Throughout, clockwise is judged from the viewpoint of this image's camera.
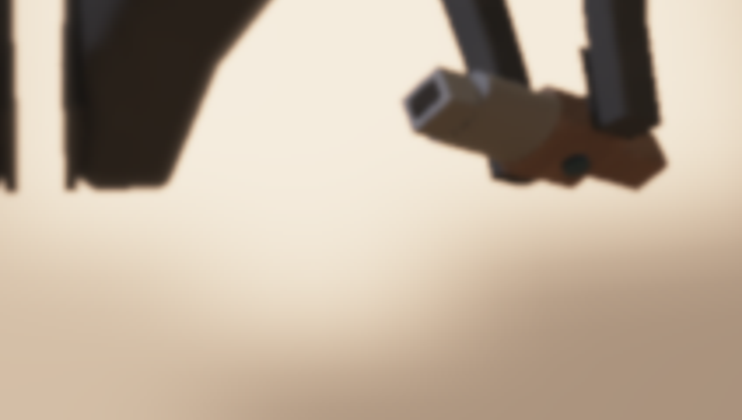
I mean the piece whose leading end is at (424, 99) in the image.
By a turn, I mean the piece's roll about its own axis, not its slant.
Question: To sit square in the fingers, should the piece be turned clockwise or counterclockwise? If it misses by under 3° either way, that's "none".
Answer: Clockwise

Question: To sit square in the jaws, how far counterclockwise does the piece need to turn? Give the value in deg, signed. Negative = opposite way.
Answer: -15
